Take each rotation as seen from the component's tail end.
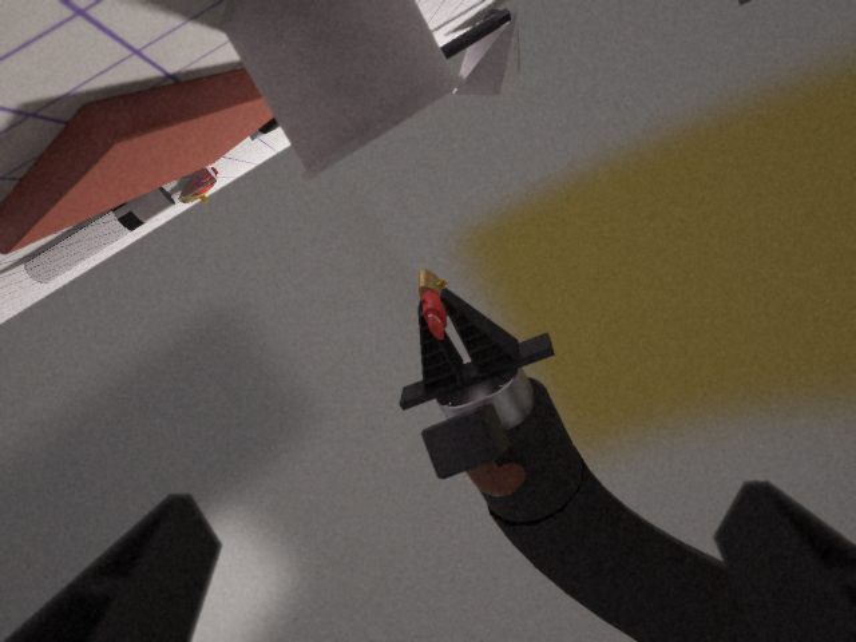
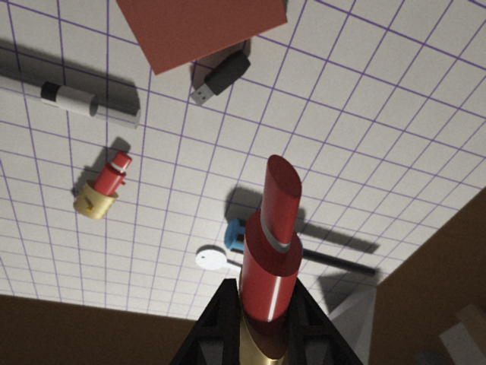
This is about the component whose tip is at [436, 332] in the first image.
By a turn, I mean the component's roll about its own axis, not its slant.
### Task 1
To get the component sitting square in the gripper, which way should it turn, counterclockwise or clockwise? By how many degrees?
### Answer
counterclockwise, 12 deg
